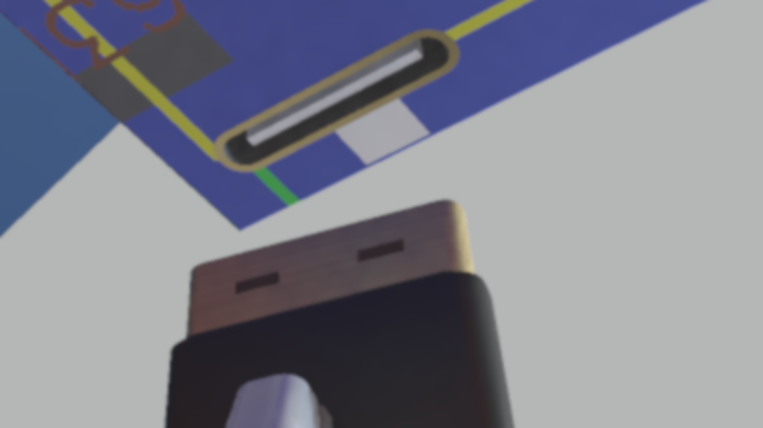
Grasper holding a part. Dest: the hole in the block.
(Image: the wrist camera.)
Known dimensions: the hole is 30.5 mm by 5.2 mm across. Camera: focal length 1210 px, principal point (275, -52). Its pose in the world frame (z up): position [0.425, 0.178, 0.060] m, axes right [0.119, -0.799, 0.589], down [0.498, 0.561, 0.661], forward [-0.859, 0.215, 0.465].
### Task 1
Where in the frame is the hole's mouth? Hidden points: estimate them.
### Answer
(332, 103)

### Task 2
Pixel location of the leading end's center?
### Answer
(324, 244)

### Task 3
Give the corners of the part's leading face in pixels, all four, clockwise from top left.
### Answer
(185, 265), (454, 193), (467, 222), (203, 290)

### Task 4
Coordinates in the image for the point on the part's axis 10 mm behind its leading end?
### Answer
(327, 325)

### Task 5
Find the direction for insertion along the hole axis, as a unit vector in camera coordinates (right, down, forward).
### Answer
[0.01, -0.58, 0.81]

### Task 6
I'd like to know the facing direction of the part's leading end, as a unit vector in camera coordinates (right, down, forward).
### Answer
[0.00, -0.59, 0.81]

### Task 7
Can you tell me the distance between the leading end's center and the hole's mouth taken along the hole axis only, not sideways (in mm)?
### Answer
19.5

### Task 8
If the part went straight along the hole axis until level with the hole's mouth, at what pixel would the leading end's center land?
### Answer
(320, 113)

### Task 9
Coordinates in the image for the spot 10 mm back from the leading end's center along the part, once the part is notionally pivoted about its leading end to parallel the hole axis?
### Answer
(327, 324)

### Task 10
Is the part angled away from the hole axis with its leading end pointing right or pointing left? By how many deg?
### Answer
0°

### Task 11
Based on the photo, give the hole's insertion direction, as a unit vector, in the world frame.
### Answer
[-0.99, -0.16, 0.00]

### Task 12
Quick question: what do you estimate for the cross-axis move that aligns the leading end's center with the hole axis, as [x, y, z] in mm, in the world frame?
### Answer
[0.3, -2.0, -0.4]

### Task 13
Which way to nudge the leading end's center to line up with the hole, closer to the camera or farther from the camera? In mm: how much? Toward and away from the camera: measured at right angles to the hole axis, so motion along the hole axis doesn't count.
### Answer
1.5 mm closer

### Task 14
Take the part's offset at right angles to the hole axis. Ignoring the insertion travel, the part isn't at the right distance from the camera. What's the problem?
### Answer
It's too far from the camera.

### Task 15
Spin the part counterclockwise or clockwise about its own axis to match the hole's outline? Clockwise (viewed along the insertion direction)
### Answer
counterclockwise
